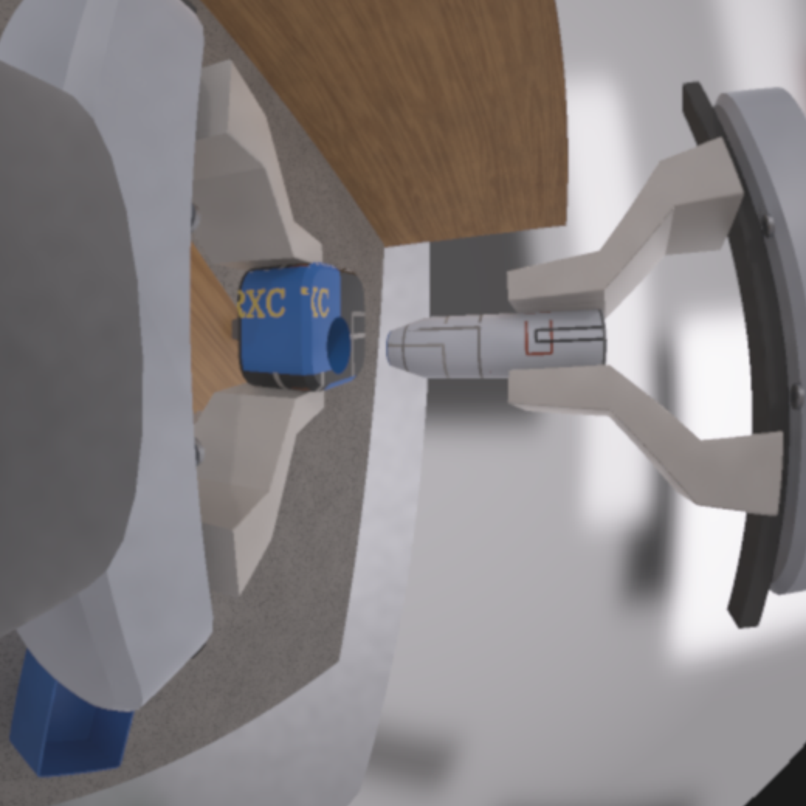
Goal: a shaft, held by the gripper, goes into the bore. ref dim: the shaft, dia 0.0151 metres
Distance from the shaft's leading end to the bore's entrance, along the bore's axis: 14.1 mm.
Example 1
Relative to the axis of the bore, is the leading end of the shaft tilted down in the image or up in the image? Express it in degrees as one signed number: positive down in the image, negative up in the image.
1
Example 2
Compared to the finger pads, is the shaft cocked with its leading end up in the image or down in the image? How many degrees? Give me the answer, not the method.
0 degrees
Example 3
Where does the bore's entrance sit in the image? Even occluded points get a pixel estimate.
(339, 345)
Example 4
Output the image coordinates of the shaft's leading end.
(392, 348)
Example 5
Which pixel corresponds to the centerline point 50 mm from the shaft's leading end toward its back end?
(590, 343)
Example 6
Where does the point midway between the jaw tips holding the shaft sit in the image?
(519, 345)
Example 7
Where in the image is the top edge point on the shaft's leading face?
(391, 330)
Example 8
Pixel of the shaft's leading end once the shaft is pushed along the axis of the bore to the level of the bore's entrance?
(342, 347)
